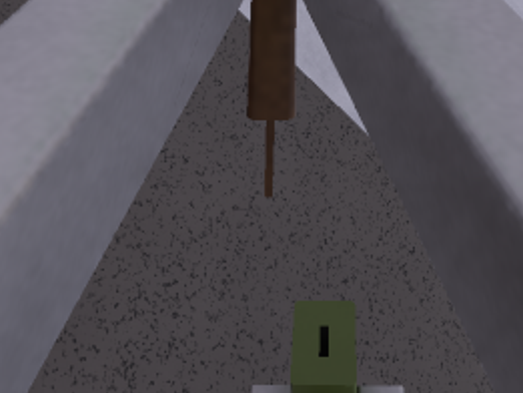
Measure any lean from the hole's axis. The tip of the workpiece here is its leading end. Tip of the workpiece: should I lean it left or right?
Right.

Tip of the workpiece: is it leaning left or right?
Left.

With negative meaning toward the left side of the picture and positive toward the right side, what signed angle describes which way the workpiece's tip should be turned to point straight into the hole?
+4°

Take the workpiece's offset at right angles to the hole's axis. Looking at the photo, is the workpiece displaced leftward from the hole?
Yes

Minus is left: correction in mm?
5.9 mm

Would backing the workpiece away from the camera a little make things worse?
Yes

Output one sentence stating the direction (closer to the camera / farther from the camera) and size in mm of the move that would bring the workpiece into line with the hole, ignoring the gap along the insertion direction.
Move it 6.2 mm closer to the camera.
